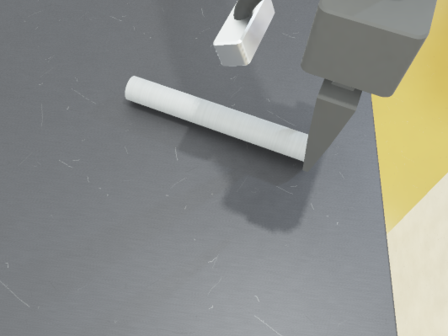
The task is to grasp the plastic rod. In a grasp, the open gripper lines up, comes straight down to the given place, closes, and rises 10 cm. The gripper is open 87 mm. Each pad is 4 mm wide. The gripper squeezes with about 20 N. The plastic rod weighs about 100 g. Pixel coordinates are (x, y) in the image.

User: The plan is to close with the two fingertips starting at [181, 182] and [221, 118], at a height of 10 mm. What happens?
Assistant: A finger hits the plastic rod on the way in.
